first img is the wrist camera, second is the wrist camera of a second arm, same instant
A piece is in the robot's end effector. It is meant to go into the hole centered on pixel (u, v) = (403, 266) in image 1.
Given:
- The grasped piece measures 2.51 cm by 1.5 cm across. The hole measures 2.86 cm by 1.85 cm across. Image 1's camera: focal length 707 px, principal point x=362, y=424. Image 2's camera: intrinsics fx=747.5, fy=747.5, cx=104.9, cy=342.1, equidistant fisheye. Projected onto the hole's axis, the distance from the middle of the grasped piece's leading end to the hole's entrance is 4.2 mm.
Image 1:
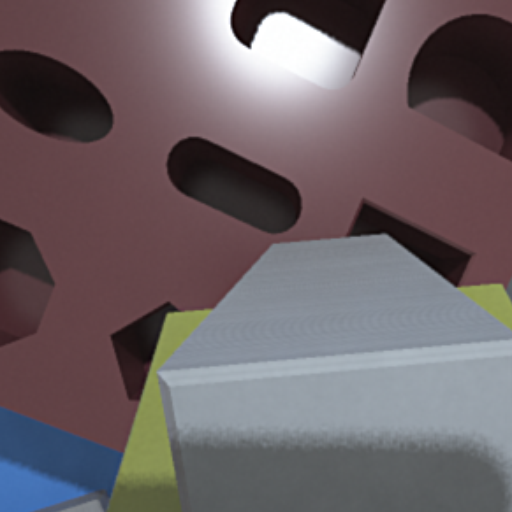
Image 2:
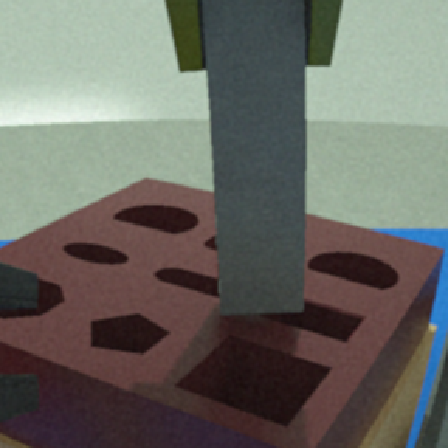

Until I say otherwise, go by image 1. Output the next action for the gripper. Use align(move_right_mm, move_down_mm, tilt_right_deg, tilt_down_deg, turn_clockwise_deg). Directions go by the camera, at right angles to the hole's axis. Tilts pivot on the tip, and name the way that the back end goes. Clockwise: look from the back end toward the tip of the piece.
align(17.0, -1.6, 5, -7, 30)
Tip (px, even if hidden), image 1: x=332, y=272
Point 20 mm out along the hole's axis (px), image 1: x=422, y=264
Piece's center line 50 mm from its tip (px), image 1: x=336, y=308
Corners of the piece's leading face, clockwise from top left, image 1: x=277, y=247, x=381, y=238, x=386, y=297, x=284, y=306
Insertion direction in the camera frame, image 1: [-0.14, -0.20, 0.97]
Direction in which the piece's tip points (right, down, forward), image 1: [-0.05, -0.32, 0.95]
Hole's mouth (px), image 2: x=312, y=315
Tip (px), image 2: x=260, y=301
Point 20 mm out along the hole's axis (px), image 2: x=320, y=257
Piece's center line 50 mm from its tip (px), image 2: x=257, y=150
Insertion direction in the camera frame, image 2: [0.01, 0.86, 0.51]
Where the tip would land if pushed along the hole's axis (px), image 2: x=258, y=313
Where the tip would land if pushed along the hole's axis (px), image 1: x=330, y=272
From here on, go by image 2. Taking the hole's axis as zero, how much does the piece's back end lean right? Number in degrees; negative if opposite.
-5
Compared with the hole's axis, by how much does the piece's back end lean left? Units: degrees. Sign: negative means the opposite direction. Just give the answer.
5
